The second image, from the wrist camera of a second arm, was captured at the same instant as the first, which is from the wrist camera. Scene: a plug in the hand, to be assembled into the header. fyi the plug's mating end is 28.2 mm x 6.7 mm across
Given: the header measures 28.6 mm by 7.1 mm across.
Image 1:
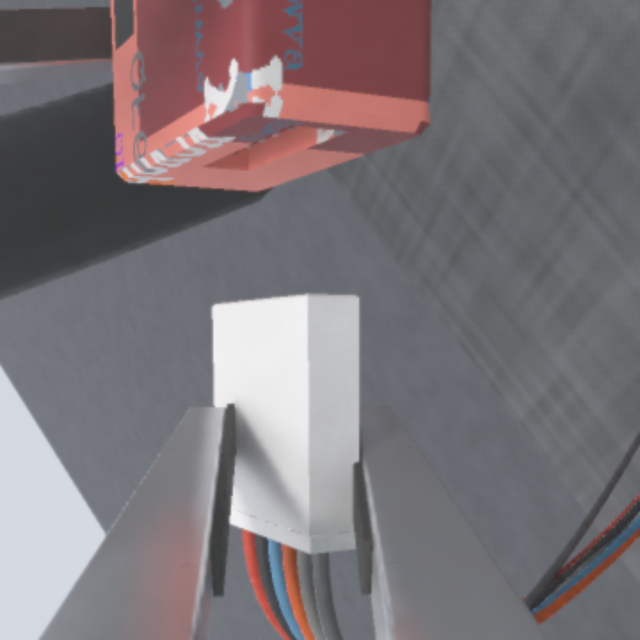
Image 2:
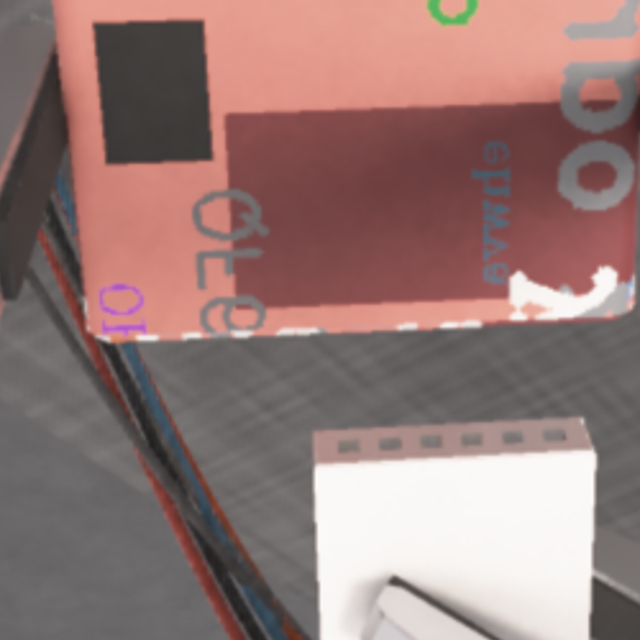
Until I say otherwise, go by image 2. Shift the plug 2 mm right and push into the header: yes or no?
No. That move goes the wrong way. Shift the plug 2 mm left. Then slide it straight in.
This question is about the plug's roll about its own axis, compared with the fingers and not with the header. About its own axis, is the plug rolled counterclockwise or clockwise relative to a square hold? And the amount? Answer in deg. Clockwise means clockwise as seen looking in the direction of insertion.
26.5° clockwise
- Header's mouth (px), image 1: [268, 150]
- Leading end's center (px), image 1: [279, 300]
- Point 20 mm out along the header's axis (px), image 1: [270, 312]
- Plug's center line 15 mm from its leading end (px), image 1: [280, 418]
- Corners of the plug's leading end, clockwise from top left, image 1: [212, 304], [307, 294], [358, 295], [257, 304]
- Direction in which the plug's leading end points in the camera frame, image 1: [-0.01, -0.99, -0.14]
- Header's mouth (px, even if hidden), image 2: [428, 279]
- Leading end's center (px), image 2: [451, 440]
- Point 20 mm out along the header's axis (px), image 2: [430, 455]
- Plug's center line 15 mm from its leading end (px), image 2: [452, 562]
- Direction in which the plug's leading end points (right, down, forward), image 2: [-0.02, -0.94, -0.35]
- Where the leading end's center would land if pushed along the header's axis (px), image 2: [451, 277]
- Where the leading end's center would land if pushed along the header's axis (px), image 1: [277, 147]
